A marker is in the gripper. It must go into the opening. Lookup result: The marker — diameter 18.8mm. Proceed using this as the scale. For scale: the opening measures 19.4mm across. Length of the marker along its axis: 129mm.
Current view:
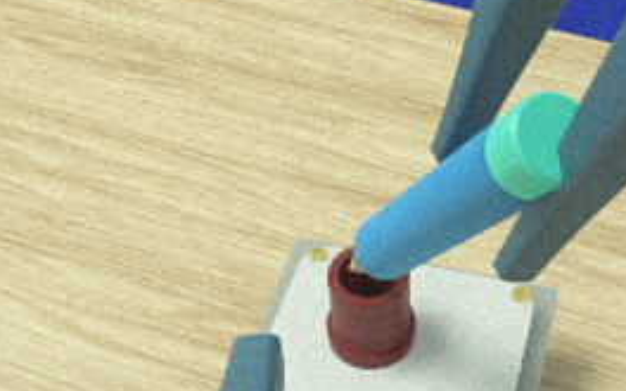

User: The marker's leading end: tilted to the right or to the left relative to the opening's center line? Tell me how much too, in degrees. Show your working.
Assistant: Leading end at (353,268)
50 mm back along its center line: (409,231)
If it were straight, that would be at (344,152)
The difference has a component of 58.8 px to the right
At about 3.71 px/mm, that's 58.8 / 3.71 = 15.8 mm
Its tail end leans asin(15.8 / 50) = 18° that way, so its leading end points to the left
Answer: left, 18°
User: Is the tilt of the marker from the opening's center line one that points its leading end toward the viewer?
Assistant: no
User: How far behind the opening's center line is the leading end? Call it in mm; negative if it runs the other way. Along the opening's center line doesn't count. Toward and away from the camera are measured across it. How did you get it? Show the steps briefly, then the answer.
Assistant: Leading end at (353,268), opening at (368,273)
Gap along the axis ≈ 1.6 mm
Pushed straight in, it lands at (353,271)
Its miss has a component of 3.4 px away from the viewer
Scale that way ≈ 2.46 px/mm
Offset = 3.4 / 2.46 = 1.4 mm
Answer: +1.4
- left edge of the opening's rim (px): (337,275)
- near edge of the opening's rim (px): (370,297)
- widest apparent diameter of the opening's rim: 61 px
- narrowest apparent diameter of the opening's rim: 47 px
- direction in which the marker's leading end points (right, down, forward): [-0.35, 0.16, 0.92]
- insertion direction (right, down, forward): [0.00, 0.61, 0.79]
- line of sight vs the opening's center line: 39°
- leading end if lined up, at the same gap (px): (368,270)
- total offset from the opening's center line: 4.9 mm
